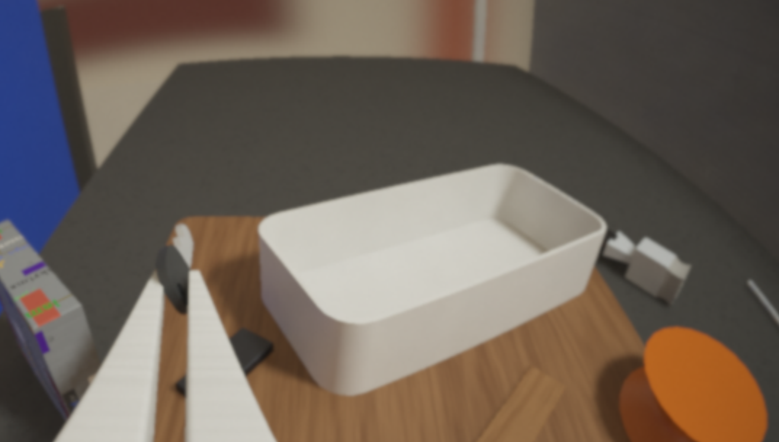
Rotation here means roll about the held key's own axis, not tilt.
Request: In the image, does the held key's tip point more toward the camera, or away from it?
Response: away
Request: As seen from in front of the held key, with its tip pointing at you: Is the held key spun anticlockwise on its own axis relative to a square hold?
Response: no
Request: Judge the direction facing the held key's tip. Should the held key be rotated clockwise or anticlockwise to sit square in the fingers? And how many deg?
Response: 28 degrees anticlockwise
